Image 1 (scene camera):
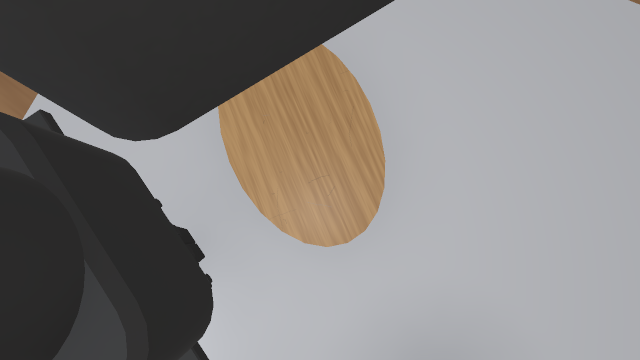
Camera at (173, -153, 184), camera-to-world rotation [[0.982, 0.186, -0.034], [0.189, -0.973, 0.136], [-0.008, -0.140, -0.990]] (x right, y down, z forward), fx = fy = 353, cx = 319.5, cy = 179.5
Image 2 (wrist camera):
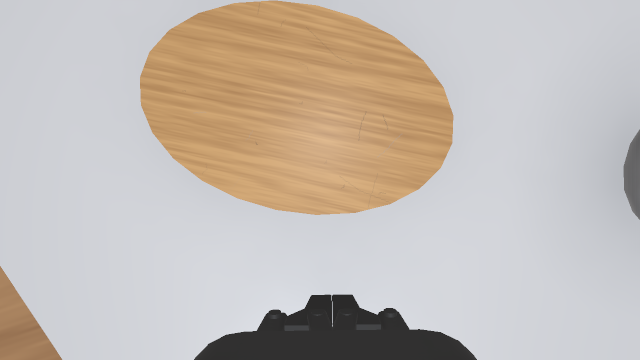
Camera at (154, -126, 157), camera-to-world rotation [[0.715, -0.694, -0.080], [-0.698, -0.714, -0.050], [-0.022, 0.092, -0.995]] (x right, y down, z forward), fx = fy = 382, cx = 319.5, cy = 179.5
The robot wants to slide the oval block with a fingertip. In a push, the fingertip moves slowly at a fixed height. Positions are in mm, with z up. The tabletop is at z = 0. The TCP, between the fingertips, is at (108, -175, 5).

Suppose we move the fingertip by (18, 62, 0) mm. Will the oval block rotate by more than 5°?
Yes.
